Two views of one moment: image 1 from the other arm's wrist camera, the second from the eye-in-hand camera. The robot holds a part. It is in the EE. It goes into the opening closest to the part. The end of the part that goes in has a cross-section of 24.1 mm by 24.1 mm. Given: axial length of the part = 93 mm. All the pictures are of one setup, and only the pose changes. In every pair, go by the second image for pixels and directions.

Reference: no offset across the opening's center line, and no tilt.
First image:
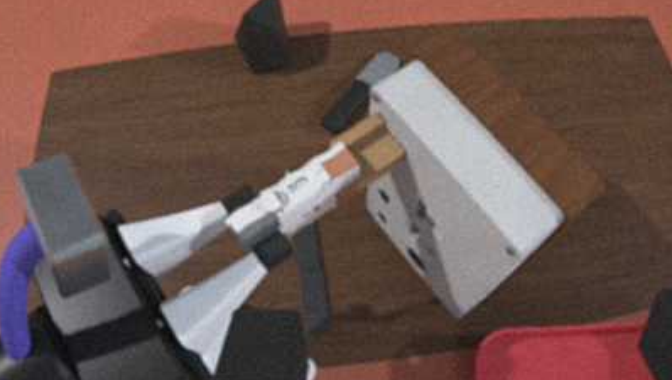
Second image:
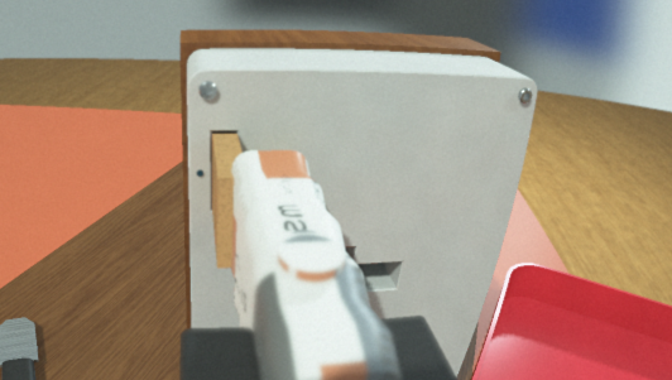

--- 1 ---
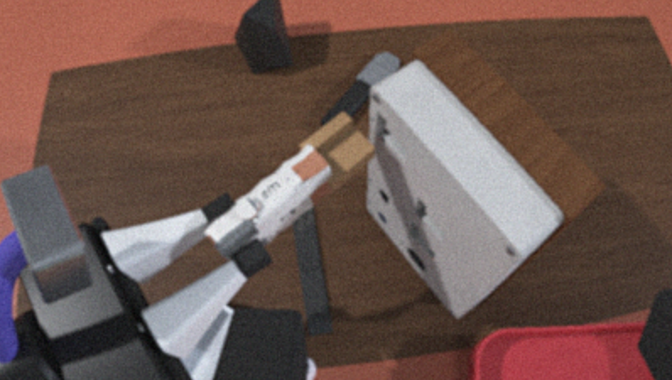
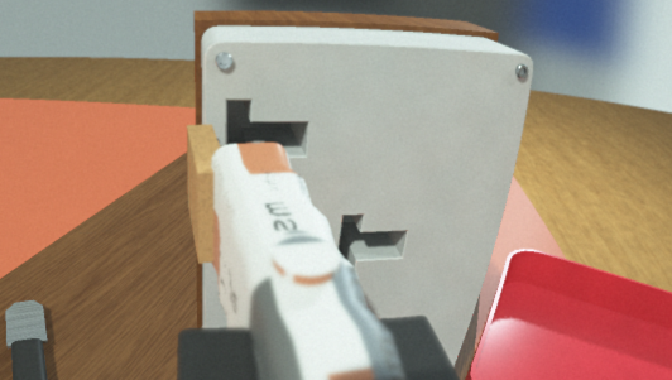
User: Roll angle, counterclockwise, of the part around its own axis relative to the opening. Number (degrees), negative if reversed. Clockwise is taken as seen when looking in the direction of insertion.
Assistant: 0
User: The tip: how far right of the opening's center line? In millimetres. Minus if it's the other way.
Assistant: -12
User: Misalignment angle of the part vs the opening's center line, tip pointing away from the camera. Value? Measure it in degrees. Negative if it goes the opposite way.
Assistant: -4
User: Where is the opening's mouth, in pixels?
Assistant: (267, 140)
